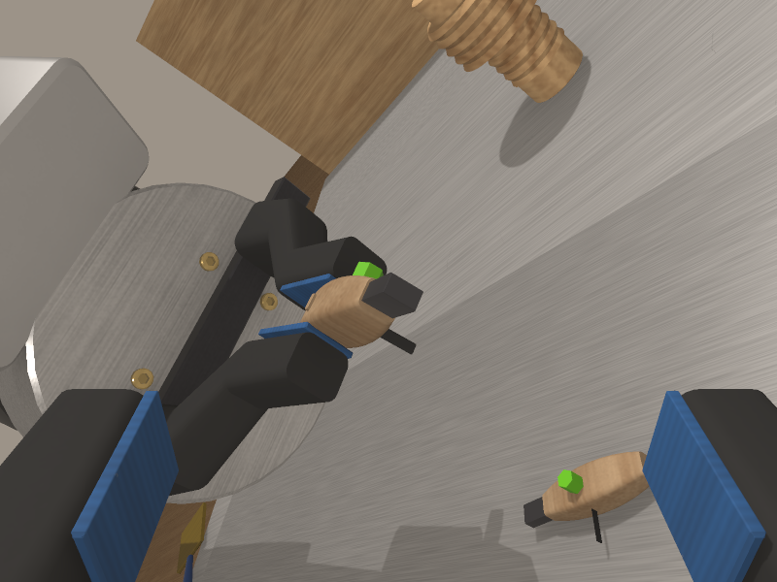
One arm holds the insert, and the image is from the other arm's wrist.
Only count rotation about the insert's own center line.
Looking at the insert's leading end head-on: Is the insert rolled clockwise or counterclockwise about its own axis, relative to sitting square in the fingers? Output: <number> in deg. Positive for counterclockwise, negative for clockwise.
0
